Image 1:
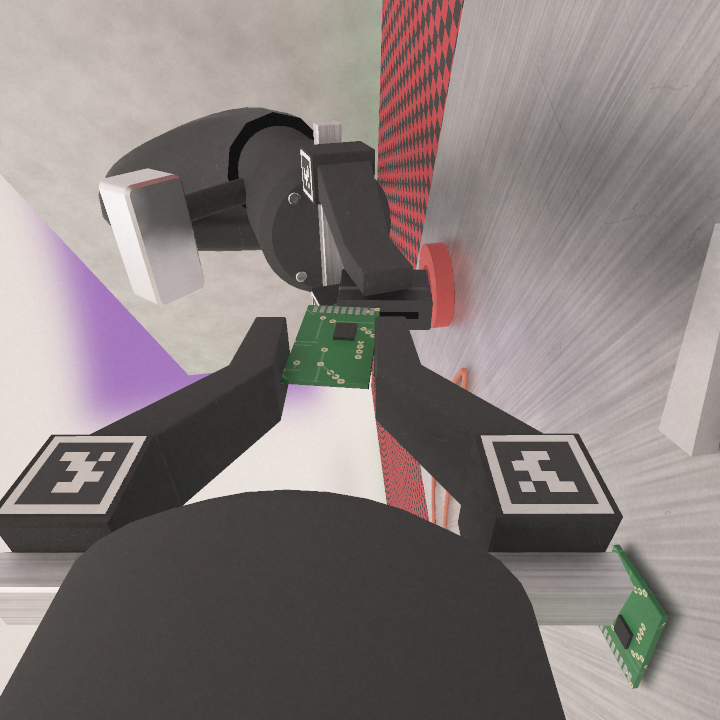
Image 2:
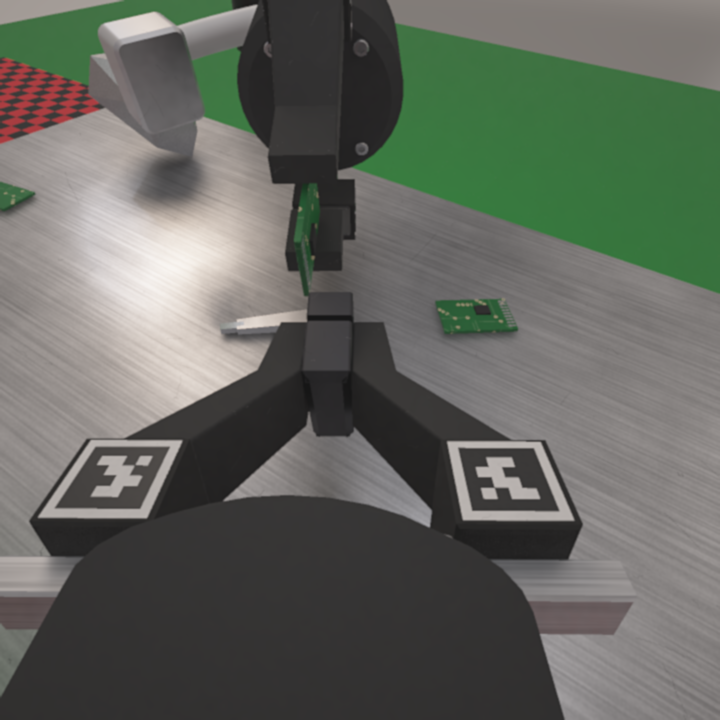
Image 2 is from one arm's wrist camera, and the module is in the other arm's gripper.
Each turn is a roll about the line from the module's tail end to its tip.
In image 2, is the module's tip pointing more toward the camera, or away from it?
toward
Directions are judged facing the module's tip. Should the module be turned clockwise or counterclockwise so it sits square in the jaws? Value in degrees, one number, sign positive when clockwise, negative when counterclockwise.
0
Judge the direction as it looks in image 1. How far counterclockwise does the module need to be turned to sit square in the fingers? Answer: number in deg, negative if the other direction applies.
0
